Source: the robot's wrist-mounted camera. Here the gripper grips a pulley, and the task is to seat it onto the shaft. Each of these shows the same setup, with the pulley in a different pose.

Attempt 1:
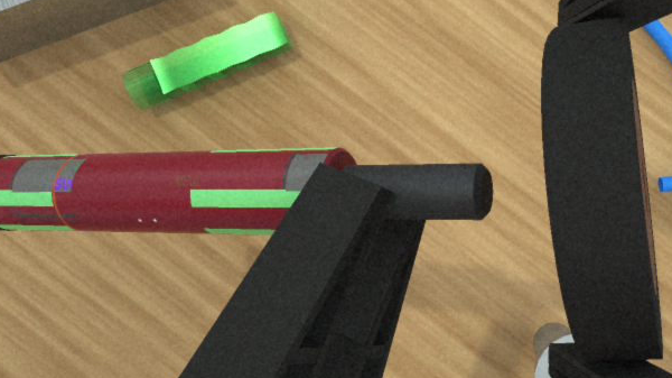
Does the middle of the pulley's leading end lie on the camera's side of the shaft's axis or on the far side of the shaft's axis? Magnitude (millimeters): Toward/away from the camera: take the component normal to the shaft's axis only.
8.2 mm to the far side

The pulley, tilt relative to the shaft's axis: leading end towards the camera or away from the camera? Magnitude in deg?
1° towards

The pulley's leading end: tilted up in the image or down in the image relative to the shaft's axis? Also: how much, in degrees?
5° down

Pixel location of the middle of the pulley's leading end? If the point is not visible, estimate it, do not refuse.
[572, 192]

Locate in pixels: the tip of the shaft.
[487, 191]

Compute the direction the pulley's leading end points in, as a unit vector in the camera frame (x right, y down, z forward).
[-0.95, 0.11, 0.29]

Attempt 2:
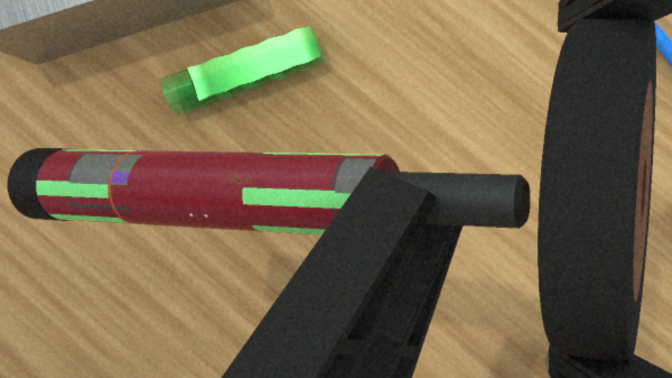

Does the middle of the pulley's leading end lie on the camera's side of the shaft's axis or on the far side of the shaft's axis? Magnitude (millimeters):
0.6 mm to the far side

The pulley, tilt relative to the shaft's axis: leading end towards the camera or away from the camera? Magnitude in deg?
0°

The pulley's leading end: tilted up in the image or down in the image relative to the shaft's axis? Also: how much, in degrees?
2° up

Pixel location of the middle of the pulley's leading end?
[571, 186]

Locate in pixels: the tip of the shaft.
[526, 201]

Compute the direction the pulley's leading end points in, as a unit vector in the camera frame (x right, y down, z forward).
[-0.94, -0.06, 0.32]
